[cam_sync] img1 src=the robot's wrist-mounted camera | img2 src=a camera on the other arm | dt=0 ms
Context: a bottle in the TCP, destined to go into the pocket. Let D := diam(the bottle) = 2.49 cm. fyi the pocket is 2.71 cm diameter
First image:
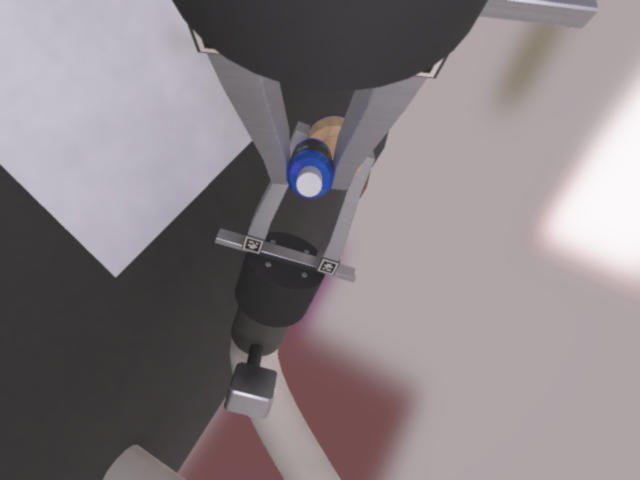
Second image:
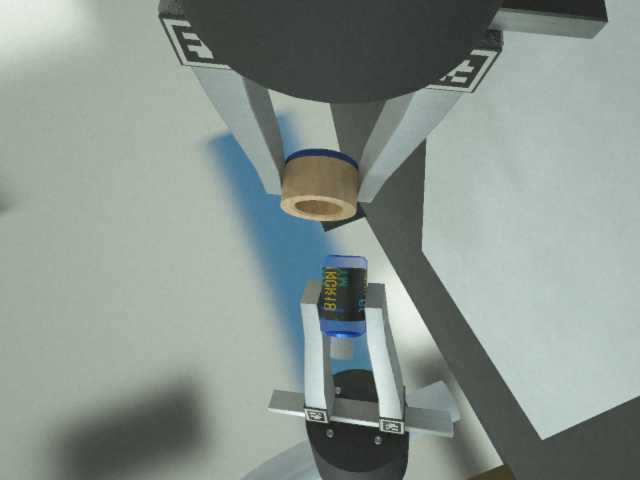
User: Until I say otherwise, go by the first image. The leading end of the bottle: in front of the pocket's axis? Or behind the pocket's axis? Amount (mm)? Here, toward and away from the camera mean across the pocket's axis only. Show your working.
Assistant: The first image: leading end at (312, 157), pocket at (334, 156)
The second image: leading end at (345, 256), pocket at (318, 209)
Let g be the gap along the axis, d the offset away from the first image's camera, and s the offset to the right in the first image
s ≈ -14.8 mm
In the first image it looks 0.1 mm out along the axis: 0.38 g + 0.92 d + 0.07 s = 0.1
In the second image it looks 24.3 mm out along the axis: 0.95 g - 0.3 d + 0.11 s = 24.3
Solving: g = 24.5 mm, d = -8.9 mm
=> 8.9 mm in front

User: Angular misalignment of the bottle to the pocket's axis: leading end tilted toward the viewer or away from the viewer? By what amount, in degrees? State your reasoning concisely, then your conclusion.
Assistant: If it were straight, the bottle would be seen about 22° from end-on
It's seen about 14° from end-on
Its rear end leans 22 - 14 = 8° toward the viewer, so its leading end points away from the viewer
=> 8° away
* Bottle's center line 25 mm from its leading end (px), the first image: (310, 168)
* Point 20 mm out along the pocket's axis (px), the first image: (334, 167)
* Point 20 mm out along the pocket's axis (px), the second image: (315, 244)
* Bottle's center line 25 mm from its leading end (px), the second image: (343, 302)
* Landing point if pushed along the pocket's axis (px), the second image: (347, 213)
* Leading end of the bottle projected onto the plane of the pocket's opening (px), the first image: (313, 143)

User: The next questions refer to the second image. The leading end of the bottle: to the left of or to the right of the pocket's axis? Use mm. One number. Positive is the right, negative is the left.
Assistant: +16.7

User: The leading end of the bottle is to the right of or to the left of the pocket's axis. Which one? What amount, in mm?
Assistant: 16.7 mm right

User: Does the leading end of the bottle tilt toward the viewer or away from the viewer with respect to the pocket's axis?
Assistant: Toward

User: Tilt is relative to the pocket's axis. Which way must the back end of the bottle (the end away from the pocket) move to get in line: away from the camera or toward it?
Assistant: Toward it
